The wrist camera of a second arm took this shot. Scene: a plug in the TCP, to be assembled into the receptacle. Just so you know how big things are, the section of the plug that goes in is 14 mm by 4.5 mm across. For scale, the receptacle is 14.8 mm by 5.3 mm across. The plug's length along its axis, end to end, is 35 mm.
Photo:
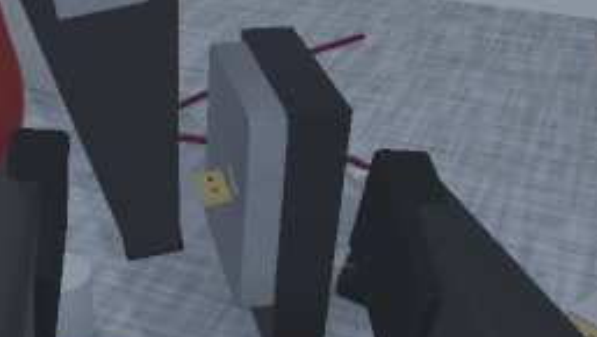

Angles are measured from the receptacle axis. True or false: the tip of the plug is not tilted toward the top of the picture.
False

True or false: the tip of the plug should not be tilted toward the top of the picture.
True

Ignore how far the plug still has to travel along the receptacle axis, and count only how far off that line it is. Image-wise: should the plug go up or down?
Up

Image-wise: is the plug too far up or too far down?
Too far down

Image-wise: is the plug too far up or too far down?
Too far down
